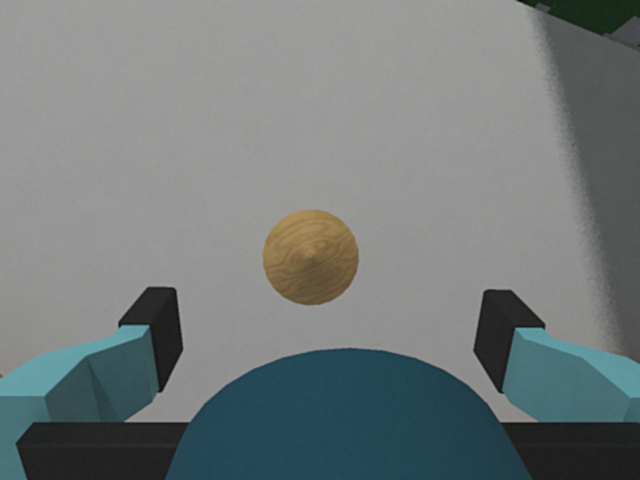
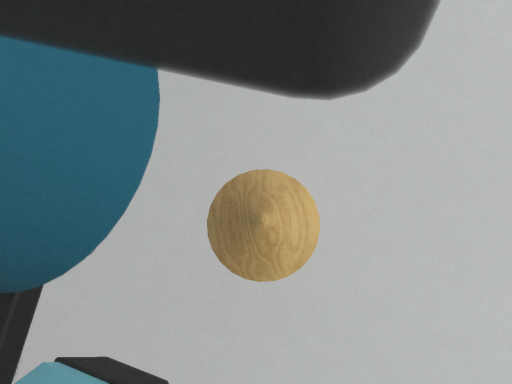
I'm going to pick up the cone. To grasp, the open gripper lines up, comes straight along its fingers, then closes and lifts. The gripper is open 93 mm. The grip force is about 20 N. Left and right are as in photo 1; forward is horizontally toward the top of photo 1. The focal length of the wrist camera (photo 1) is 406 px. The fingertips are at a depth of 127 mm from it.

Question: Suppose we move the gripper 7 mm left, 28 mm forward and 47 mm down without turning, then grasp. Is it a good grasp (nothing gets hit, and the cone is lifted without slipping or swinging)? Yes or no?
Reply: No

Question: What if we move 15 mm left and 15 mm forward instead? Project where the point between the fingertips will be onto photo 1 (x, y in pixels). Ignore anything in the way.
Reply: (282, 272)

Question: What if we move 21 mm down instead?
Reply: (327, 314)
